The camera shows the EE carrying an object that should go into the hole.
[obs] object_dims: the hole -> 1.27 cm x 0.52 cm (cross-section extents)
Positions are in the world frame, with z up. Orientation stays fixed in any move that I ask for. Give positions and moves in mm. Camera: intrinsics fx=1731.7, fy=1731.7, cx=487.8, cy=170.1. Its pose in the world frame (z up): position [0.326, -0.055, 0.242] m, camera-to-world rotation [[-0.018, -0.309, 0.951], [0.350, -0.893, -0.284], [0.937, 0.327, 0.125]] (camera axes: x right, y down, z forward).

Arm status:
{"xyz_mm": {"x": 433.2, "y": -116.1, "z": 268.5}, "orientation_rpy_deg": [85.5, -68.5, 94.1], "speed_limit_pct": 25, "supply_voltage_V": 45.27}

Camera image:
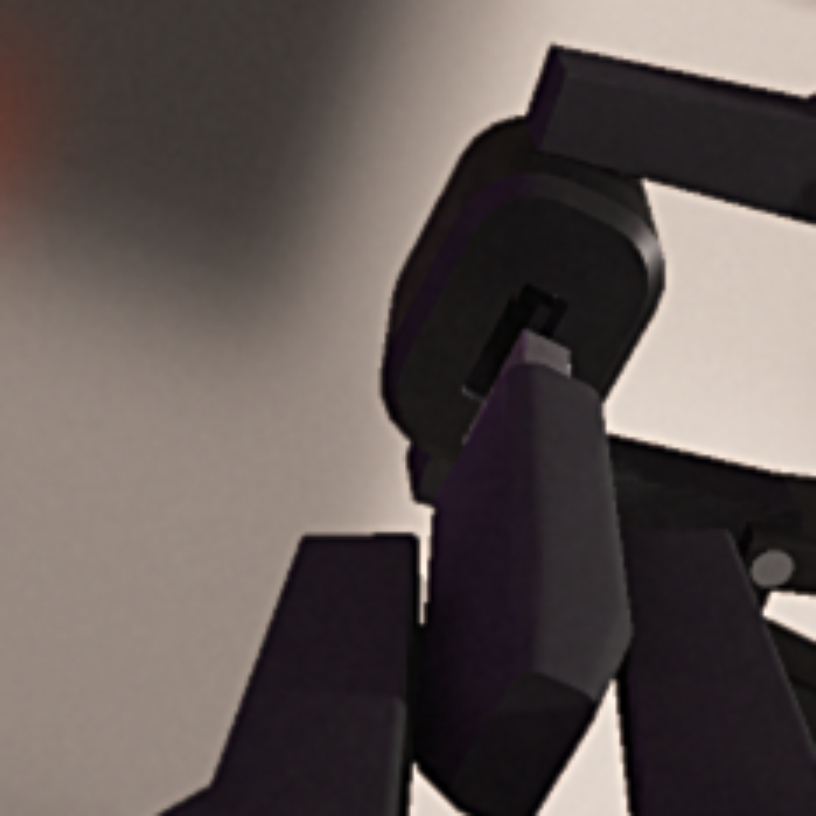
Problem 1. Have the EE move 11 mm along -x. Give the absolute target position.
{"x": 422.2, "y": -116.1, "z": 268.5}

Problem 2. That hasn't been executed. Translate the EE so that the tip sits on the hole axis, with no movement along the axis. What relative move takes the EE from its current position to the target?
{"x": 0.0, "y": -0.6, "z": 0.3}
